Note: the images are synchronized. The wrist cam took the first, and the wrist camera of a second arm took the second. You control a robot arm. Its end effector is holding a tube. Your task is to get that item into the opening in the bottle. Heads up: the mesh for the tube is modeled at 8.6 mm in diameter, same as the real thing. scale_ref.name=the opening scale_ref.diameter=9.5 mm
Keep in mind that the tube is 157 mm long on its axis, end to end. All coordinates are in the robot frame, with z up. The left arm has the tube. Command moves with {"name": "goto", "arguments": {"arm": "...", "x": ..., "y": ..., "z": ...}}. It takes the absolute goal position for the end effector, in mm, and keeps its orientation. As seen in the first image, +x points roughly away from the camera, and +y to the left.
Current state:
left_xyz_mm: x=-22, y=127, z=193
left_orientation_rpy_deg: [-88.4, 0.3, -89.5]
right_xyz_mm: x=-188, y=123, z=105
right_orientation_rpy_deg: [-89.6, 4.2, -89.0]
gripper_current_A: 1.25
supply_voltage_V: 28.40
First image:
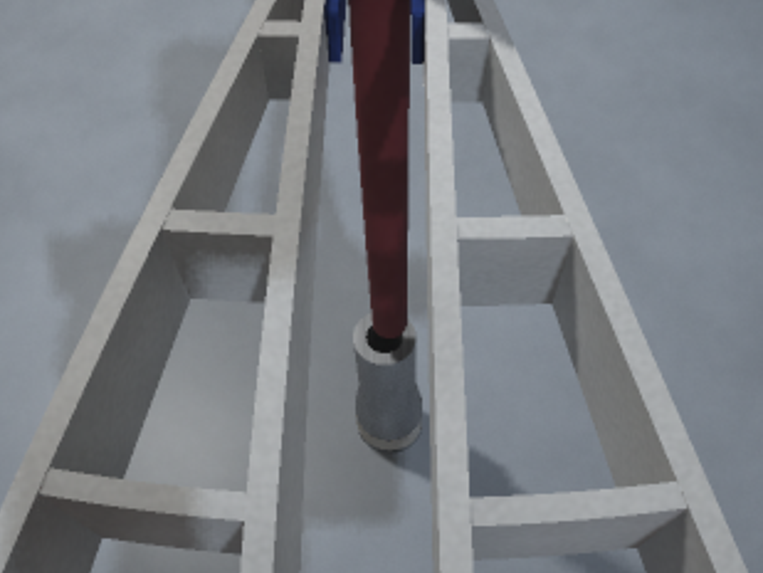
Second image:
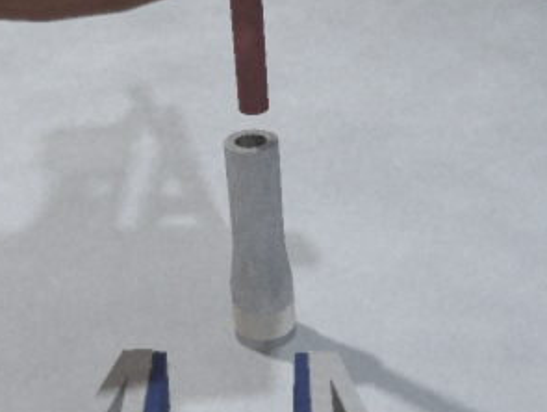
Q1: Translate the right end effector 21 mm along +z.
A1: {"name": "goto", "arguments": {"arm": "right", "x": -188, "y": 123, "z": 126}}

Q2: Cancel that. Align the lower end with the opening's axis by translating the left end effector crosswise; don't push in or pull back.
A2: {"name": "goto", "arguments": {"arm": "left", "x": -21, "y": 129, "z": 193}}
